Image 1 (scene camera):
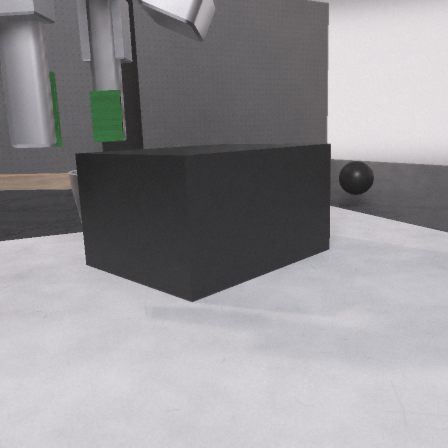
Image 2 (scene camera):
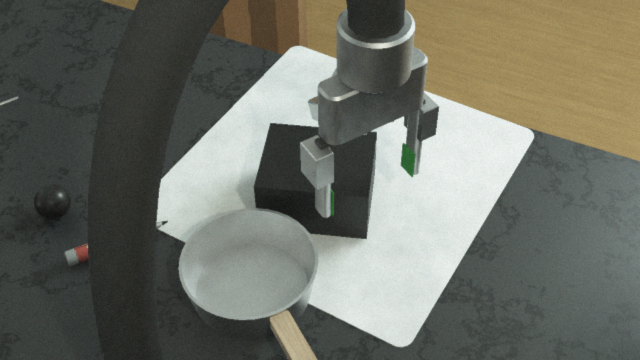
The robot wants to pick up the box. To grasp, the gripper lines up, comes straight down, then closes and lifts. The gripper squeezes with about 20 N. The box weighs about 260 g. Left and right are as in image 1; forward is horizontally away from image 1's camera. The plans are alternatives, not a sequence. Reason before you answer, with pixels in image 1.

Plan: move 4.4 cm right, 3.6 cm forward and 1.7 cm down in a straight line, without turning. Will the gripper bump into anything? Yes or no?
Path of the gripper's tip: [81, 143] to [160, 164]
Height above the table: 8.0 cm to 6.3 cm
After 3.4 cm, a finger hits the box at [120, 154].
Answer: Yes

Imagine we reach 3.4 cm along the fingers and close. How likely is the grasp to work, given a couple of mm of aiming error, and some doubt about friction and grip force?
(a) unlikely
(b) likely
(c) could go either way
Open fingertips: [48, 211] and [112, 187]
Their height above the table: 4.6 cm
Way in: clear.
The fingers overlap it by 2.8 cm from their tips.
They meet a corner or a slope.
That's too steep for friction to hold.
Answer: a
